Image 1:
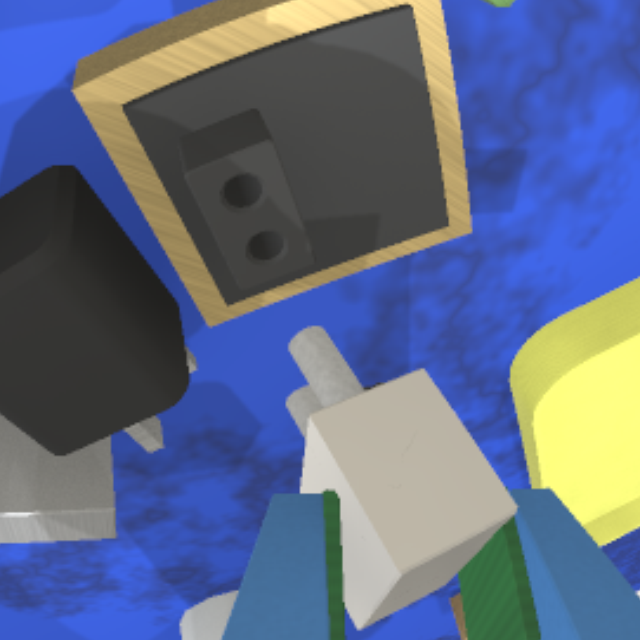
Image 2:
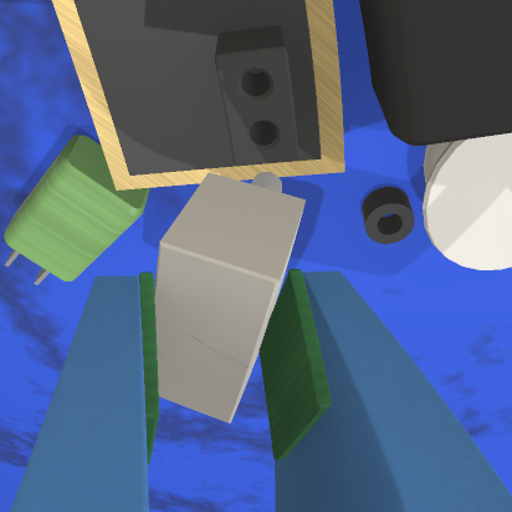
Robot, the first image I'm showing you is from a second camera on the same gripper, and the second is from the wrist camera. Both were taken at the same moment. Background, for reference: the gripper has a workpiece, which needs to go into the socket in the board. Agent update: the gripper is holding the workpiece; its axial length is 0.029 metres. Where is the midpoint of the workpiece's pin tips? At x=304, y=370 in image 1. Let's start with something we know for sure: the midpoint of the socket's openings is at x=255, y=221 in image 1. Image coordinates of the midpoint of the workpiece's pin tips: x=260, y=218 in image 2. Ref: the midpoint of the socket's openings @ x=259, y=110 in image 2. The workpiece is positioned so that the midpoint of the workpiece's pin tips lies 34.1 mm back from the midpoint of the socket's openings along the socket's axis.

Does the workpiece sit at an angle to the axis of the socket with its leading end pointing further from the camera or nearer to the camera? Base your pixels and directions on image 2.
further
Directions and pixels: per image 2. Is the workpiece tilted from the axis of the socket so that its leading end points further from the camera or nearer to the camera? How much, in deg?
9° further
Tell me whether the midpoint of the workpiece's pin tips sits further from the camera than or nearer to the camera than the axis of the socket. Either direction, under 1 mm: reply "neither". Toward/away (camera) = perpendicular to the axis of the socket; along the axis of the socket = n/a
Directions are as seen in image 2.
neither
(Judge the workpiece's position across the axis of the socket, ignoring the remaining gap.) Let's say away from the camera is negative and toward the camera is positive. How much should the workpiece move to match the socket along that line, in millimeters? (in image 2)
+0.7 mm
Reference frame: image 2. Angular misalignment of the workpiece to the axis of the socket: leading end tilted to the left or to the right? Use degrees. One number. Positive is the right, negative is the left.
+12
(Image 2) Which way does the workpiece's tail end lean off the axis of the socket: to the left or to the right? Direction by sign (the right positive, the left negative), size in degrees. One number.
-12
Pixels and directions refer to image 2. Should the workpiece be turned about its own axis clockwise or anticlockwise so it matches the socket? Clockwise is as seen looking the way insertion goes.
anticlockwise
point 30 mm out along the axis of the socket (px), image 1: x=299, y=350
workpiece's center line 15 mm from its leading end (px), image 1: x=364, y=470
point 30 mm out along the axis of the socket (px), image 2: x=258, y=198
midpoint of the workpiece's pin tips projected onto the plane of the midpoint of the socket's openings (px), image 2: x=261, y=113
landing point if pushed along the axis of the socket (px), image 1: x=253, y=218
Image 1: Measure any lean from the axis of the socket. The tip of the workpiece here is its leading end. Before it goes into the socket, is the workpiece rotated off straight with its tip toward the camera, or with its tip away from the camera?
It's rotated with its tip toward the camera.
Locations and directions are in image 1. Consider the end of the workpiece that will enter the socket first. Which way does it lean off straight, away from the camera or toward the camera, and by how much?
Toward the camera, 10°
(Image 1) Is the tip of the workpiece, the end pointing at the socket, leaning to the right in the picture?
No
